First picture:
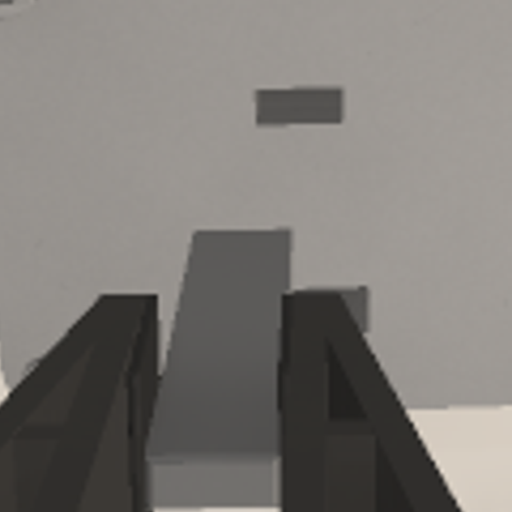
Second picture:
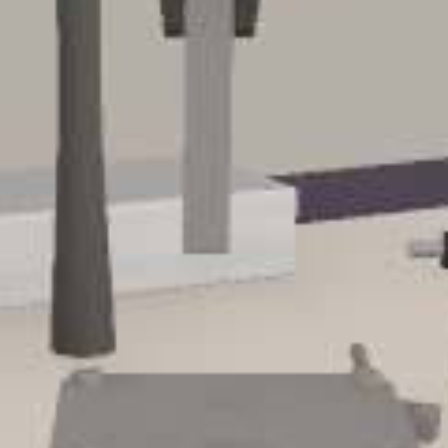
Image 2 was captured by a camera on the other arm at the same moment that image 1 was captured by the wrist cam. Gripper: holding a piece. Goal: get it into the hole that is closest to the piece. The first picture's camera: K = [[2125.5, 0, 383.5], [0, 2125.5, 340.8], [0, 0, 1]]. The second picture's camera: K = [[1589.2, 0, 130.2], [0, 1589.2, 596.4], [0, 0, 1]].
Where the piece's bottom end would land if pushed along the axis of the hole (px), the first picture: [252, 112]
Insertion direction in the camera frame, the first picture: [-0.03, -0.50, 0.87]
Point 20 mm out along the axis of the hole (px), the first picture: [298, 191]
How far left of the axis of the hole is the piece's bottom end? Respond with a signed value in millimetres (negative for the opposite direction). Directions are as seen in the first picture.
5
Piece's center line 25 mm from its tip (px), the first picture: [232, 335]
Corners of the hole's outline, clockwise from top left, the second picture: [204, 400], [248, 400], [249, 407], [204, 406]
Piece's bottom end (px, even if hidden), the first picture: [243, 248]
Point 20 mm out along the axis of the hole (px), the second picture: [229, 306]
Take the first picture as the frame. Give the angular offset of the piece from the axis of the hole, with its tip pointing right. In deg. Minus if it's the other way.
1
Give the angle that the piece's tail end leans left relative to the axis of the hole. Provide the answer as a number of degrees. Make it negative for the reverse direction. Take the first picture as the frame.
1
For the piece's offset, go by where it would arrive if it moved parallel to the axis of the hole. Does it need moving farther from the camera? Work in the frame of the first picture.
No.
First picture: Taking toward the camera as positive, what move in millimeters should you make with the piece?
1 mm
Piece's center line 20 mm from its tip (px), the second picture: [207, 145]
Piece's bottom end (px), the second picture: [205, 253]
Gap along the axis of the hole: 30 mm
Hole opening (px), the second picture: [226, 403]
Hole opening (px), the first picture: [299, 106]
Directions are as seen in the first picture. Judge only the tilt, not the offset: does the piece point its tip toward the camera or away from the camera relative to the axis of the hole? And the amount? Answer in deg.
Away, 11°
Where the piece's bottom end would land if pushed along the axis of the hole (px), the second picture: [202, 404]
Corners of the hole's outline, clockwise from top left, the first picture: [254, 90], [342, 86], [344, 122], [256, 125]
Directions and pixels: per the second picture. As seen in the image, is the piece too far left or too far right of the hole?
Too far left
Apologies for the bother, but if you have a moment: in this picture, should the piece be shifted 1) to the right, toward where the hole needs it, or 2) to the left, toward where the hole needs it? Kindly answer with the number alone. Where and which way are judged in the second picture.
1
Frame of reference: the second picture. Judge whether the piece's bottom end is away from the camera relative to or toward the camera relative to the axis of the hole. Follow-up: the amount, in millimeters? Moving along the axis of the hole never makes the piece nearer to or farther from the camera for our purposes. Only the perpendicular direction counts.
Toward, 1 mm
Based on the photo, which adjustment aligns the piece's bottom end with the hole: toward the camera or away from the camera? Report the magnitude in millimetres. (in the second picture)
Away, 1 mm
